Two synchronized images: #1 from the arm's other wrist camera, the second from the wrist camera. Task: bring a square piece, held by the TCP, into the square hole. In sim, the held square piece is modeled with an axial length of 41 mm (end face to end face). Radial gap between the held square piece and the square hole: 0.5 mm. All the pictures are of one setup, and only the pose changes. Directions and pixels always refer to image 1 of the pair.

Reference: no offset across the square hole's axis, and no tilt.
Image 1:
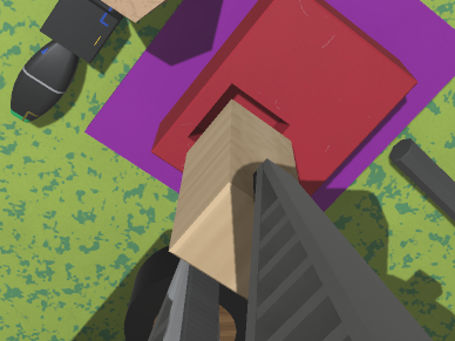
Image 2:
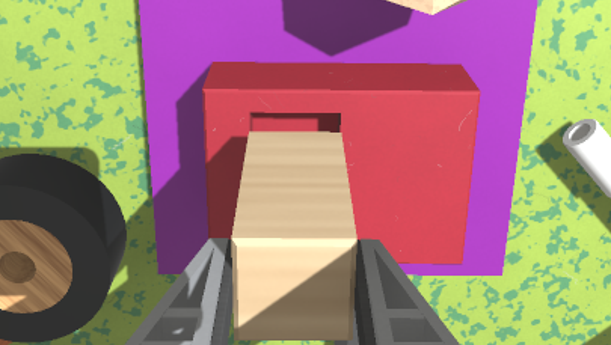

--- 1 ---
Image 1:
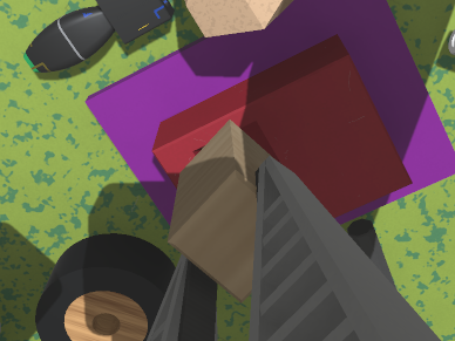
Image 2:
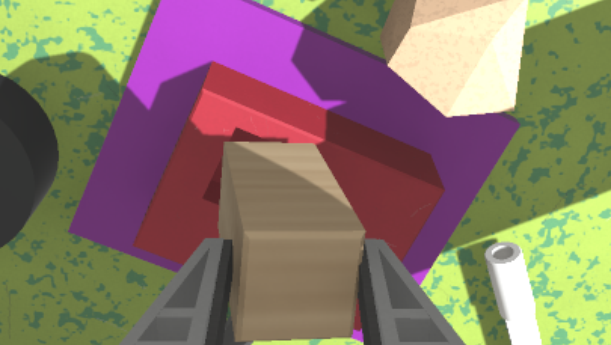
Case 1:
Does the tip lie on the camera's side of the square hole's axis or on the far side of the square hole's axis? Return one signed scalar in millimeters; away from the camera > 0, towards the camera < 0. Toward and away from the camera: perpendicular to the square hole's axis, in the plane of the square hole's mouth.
-4.5
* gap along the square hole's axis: 10.1 mm

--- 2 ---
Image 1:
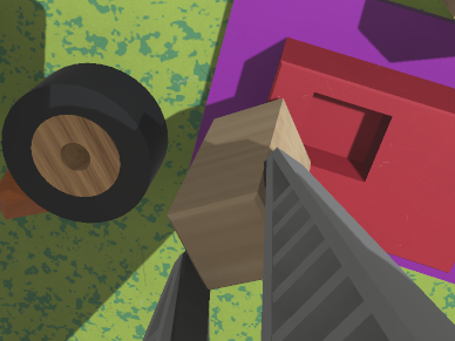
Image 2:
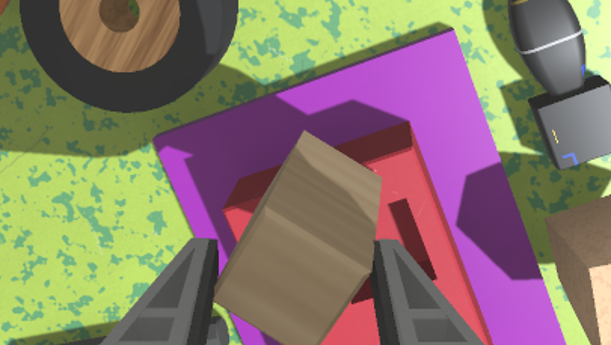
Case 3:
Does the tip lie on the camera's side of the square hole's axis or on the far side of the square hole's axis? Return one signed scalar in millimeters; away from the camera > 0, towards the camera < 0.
2.7
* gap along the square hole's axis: 1.2 mm

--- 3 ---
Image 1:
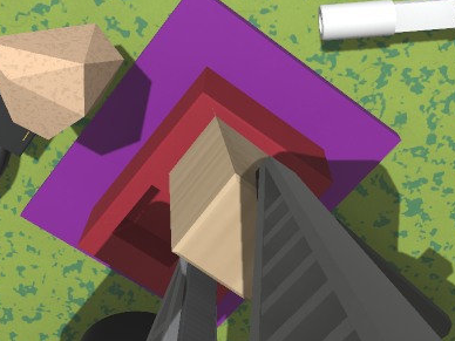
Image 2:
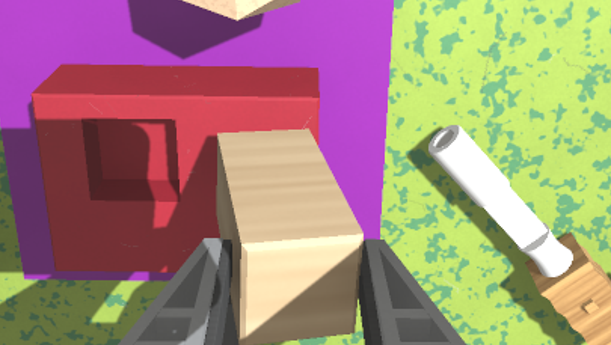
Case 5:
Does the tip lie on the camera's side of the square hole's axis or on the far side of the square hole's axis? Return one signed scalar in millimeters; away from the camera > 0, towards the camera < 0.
-25.0
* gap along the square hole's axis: 3.9 mm
